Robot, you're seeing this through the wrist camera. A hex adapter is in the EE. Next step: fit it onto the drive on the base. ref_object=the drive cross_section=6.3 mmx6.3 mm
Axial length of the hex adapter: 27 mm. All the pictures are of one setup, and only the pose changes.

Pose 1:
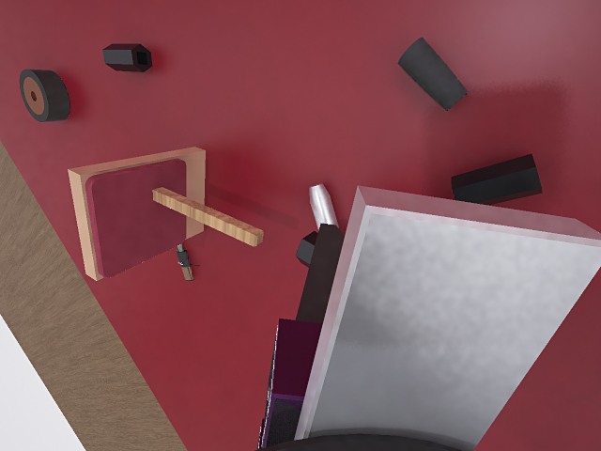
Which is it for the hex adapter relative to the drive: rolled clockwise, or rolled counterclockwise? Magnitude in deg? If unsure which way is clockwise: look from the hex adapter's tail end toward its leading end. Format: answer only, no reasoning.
19° clockwise
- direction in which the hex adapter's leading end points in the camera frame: [-0.75, -0.41, 0.52]

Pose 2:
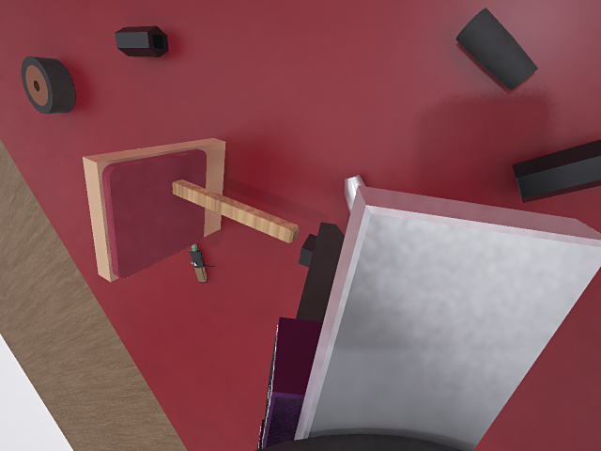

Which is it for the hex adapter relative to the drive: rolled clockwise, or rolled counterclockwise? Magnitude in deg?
1° counterclockwise
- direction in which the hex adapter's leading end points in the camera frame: [-0.89, -0.32, 0.33]

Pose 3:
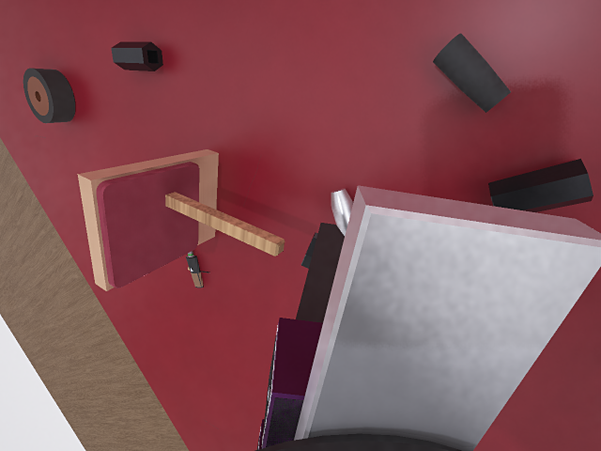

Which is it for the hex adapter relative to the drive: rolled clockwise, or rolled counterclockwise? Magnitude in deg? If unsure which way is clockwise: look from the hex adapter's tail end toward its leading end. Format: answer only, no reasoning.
17° counterclockwise
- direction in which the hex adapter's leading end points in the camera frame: [-0.92, -0.40, 0.05]

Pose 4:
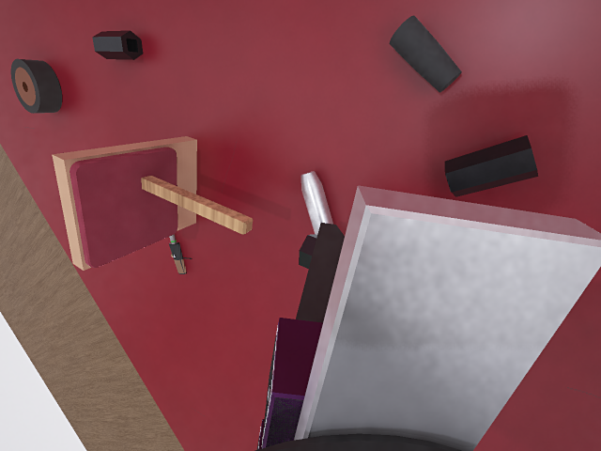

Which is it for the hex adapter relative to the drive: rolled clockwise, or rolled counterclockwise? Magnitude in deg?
11° counterclockwise
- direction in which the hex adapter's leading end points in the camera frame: [-0.86, -0.32, 0.40]

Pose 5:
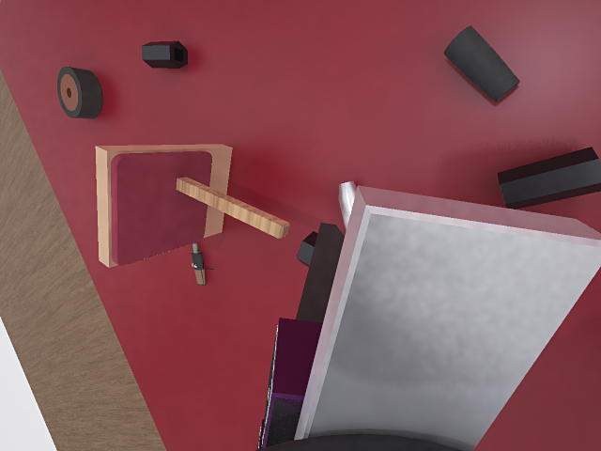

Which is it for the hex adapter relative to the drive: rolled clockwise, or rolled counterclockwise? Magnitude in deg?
9° clockwise
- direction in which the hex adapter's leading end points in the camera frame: [-0.80, -0.41, 0.43]

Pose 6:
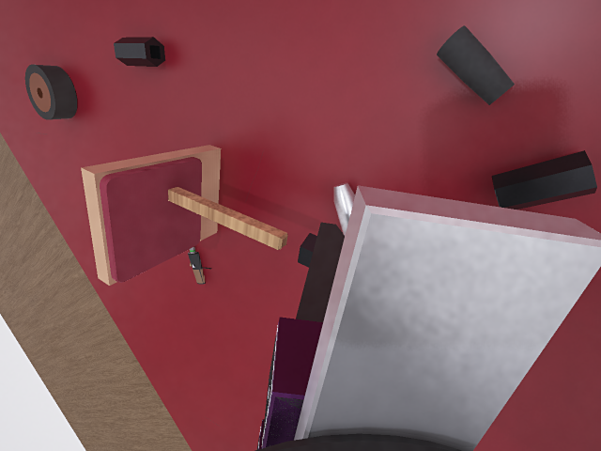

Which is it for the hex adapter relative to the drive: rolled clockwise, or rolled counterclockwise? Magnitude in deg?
0°
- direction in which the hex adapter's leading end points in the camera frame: [-0.84, -0.35, 0.42]
